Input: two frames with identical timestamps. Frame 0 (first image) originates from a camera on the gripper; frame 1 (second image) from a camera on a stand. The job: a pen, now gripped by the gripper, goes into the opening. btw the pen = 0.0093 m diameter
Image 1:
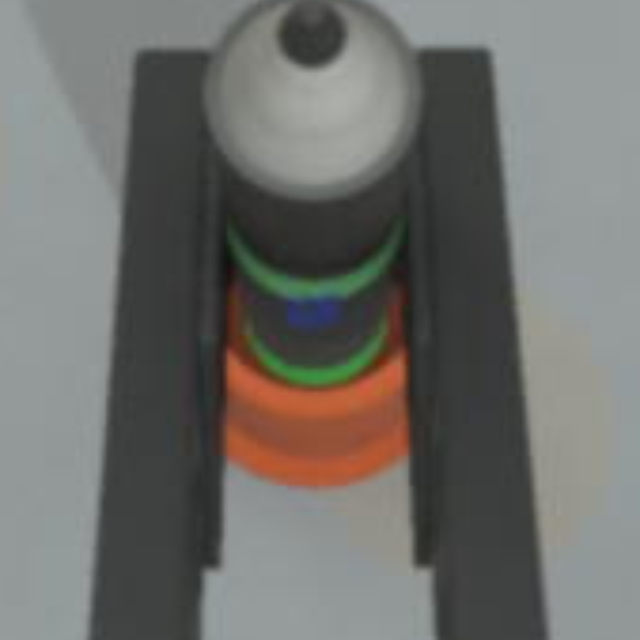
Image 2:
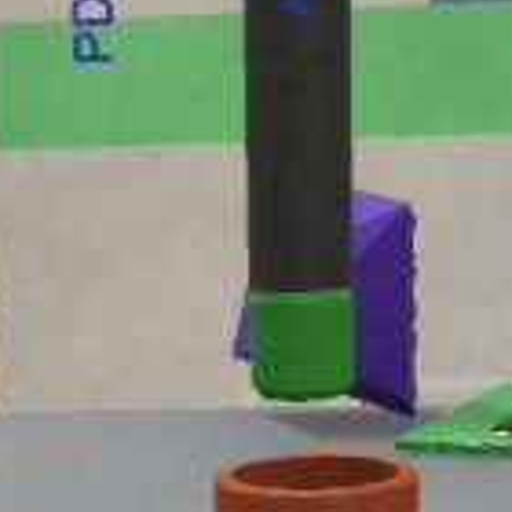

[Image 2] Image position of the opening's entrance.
(315, 472)
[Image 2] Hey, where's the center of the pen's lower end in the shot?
(302, 394)
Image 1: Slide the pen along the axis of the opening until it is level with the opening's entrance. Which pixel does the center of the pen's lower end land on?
(315, 326)
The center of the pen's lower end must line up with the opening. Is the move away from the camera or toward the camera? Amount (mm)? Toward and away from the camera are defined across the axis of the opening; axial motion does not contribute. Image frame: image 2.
Toward, 3.0 mm
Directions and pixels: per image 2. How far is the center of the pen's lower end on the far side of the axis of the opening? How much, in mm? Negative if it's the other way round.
3.0
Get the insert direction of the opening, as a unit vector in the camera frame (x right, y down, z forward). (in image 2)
[0.05, 0.96, 0.29]
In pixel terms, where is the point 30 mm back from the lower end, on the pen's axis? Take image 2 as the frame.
(297, 53)
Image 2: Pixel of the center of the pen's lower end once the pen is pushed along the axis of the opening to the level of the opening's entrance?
(303, 466)
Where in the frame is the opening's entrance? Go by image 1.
(314, 279)
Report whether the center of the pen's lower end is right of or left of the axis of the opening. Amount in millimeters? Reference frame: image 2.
Left, 1.1 mm
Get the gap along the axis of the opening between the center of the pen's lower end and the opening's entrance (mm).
6.6 mm
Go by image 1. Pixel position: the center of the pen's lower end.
(315, 314)
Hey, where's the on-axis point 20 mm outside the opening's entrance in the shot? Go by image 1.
(313, 238)
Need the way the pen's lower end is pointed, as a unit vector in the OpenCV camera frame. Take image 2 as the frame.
[0.05, 0.96, 0.29]
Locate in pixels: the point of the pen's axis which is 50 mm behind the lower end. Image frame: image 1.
(314, 201)
